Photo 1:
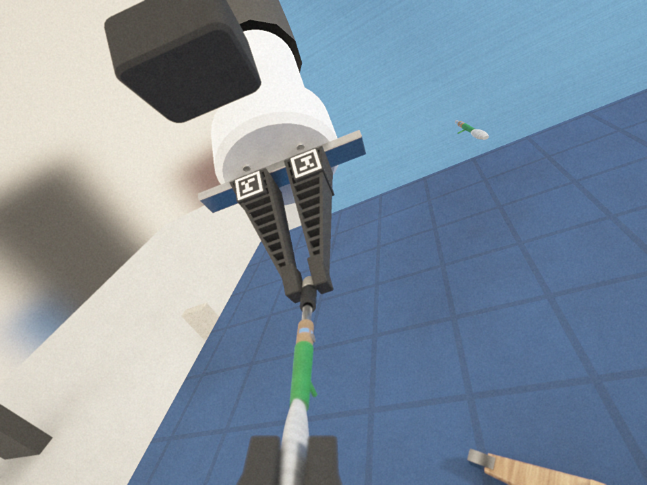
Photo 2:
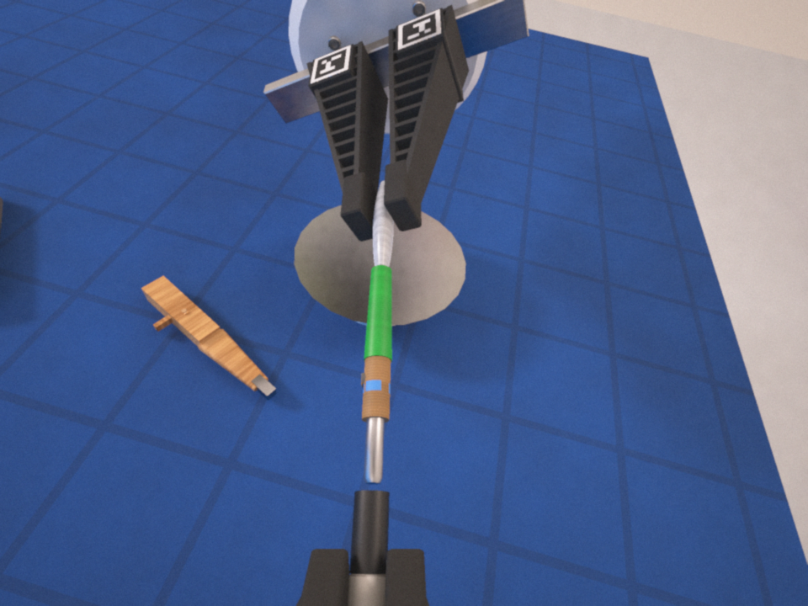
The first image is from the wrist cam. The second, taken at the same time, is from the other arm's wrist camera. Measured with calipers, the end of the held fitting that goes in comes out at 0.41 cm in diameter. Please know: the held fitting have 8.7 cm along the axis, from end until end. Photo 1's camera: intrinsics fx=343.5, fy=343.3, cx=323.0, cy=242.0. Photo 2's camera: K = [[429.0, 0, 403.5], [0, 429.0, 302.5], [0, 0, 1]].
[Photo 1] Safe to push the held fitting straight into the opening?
Yes. It's lined up and straight, so push it straight in.
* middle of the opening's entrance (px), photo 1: (307,306)
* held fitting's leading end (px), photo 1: (307,308)
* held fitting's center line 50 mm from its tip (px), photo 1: (300,393)
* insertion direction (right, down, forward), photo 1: [0.00, -0.35, 0.94]
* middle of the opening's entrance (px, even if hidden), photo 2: (372,492)
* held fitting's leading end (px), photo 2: (372,483)
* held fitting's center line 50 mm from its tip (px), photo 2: (381,285)
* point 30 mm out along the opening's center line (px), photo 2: (378,360)
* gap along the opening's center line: 1.8 mm
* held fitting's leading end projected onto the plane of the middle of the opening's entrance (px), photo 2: (372,492)
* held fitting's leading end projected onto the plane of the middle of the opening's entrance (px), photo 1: (307,306)
